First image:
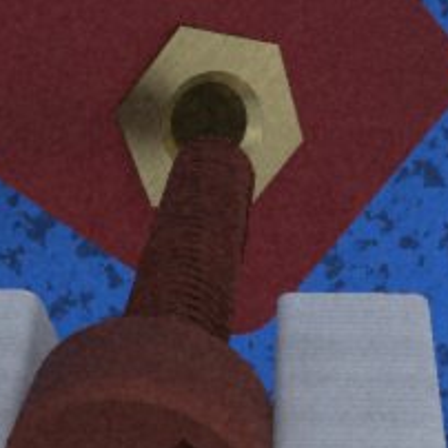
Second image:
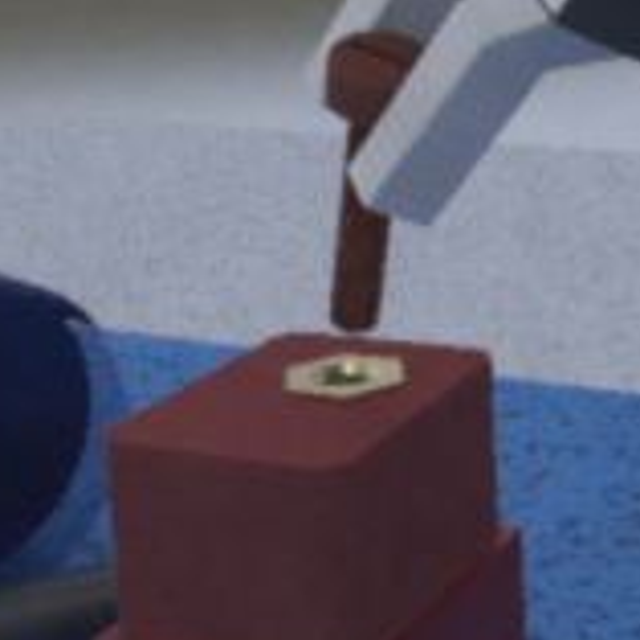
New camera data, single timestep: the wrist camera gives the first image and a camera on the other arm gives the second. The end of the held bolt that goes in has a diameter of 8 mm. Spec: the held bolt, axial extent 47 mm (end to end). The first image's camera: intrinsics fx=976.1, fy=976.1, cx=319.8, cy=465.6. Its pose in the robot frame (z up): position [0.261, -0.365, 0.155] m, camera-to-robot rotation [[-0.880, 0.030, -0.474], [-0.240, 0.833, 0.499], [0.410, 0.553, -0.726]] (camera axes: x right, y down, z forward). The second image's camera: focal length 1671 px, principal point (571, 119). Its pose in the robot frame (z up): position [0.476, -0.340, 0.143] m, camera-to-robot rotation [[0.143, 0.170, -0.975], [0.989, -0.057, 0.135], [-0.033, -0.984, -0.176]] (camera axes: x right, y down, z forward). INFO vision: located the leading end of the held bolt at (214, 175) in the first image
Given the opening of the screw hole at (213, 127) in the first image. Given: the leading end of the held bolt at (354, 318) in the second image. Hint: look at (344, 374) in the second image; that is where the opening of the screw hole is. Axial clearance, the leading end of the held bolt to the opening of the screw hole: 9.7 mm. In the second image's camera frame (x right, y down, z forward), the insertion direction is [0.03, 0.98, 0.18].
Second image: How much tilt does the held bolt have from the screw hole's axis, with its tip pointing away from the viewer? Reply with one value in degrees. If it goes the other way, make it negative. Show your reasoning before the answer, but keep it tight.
If it were straight, the held bolt would be seen about 74° from end-on
It's seen about 50° from end-on
Its tail end leans 74 - 50 = 24° toward the viewer, so its tip points away from the viewer
=> 24
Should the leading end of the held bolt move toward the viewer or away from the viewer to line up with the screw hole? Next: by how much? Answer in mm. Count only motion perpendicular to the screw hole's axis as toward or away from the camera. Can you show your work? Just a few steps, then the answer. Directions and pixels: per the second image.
The second image: tip at (354, 318), screw hole at (344, 374)
The first image: tip at (214, 175), screw hole at (213, 127)
Let g be the gap along the axis, d the offset away from the second image's camera, and s the offset to the right in the second image
s ≈ 2.0 mm
In the second image it looks 8.3 mm out along the axis: 0.95 g + 0.31 d = 8.3
In the first image it looks 2.8 mm out along the axis: 0.43 g + 0.77 d + 0.47 s = 2.8
Solving: g = 9.7 mm, d = -3.0 mm
=> away, 3.0 mm
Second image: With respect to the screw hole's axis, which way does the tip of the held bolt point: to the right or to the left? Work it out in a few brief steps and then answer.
Tip at (354, 318)
30 mm back along its center line: (371, 158)
If it were straight, that would be at (342, 126)
The difference has a component of 25.8 px to the right
At about 6.83 px/mm, that's 25.8 / 6.83 = 3.8 mm
Its tail end leans asin(3.8 / 30) = 7° that way, so its tip points to the left
=> left
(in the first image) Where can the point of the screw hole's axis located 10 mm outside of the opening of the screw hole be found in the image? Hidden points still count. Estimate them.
(248, 158)
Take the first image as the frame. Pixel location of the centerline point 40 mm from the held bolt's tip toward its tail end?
(153, 422)
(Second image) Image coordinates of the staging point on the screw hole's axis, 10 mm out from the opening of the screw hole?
(340, 312)
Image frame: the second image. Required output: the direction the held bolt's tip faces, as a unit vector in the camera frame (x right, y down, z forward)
[-0.15, 0.83, 0.53]
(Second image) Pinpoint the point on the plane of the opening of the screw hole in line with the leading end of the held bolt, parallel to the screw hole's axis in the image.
(357, 379)
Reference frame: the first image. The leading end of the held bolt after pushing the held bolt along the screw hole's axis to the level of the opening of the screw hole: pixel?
(182, 143)
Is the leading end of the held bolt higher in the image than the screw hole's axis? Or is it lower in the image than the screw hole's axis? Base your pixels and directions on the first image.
lower
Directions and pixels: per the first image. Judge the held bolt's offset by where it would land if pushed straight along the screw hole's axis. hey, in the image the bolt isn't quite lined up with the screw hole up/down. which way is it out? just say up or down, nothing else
down
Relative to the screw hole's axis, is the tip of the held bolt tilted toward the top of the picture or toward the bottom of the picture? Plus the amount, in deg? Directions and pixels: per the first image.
up, 1°
